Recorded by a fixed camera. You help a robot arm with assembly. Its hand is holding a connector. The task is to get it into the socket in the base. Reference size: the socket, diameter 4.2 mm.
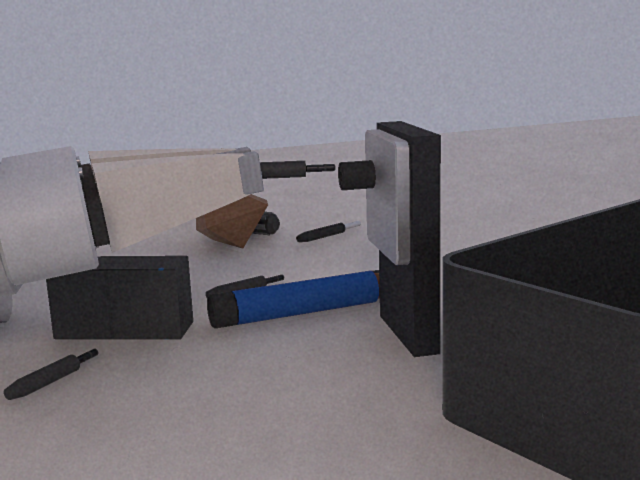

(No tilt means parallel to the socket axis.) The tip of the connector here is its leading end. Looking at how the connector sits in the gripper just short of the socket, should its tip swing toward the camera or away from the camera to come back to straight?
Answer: Its tip should swing 7° away from the camera.
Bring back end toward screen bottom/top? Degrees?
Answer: Toward screen bottom, 2°
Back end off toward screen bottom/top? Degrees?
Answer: Toward screen top, 2°
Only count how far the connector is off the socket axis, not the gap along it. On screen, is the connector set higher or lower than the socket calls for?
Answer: higher
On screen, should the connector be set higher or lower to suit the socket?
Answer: lower
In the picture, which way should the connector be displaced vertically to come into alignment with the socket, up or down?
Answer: Down
